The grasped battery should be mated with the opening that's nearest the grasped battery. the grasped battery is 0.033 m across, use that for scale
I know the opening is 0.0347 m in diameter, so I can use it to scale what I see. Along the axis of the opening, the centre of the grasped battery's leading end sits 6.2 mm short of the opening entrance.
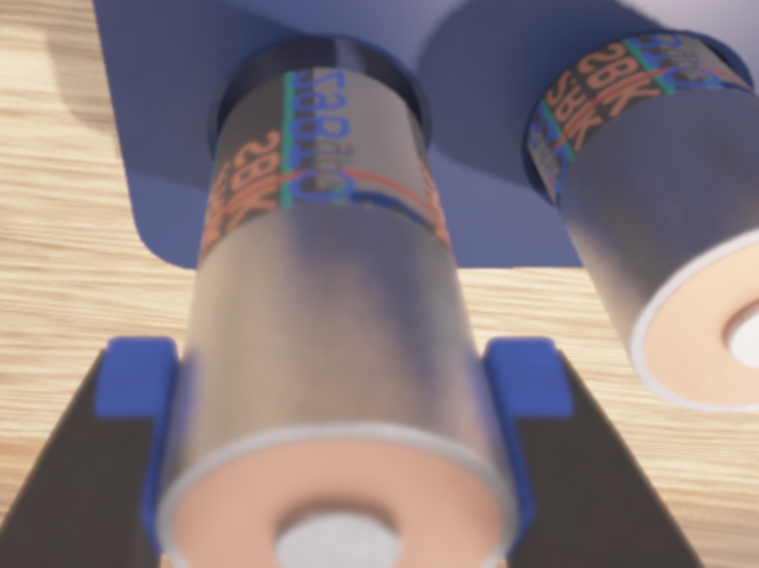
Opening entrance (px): [319, 136]
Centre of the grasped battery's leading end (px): [320, 159]
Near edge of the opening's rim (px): [315, 41]
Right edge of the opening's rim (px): [423, 132]
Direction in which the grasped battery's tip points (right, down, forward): [0.00, -0.58, 0.81]
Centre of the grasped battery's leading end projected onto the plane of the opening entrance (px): [319, 138]
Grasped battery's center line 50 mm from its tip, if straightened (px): [332, 431]
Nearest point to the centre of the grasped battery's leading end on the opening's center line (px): [320, 157]

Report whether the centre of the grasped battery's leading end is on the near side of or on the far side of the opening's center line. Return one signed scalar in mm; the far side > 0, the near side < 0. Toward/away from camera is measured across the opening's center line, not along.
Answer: +0.4
